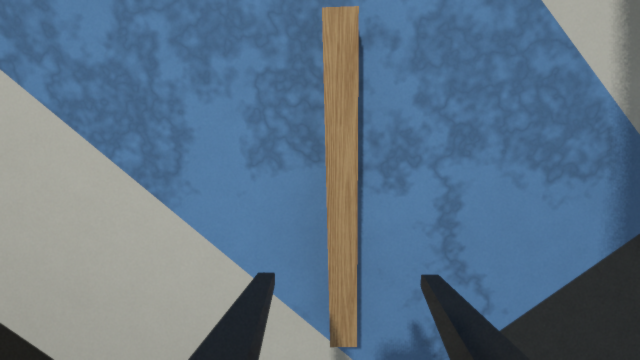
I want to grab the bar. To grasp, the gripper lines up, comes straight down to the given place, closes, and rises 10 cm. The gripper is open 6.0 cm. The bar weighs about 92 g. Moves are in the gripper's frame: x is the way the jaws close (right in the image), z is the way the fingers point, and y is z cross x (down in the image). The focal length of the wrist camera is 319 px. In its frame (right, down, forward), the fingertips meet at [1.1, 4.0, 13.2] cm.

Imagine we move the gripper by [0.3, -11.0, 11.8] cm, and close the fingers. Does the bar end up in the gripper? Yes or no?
Yes

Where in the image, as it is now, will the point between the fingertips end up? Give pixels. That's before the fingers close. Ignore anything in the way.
[345, 31]

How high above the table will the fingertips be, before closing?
1.1 cm

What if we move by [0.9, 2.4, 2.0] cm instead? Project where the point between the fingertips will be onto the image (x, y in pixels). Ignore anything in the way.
[361, 297]

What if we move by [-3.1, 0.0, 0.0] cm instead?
[271, 277]
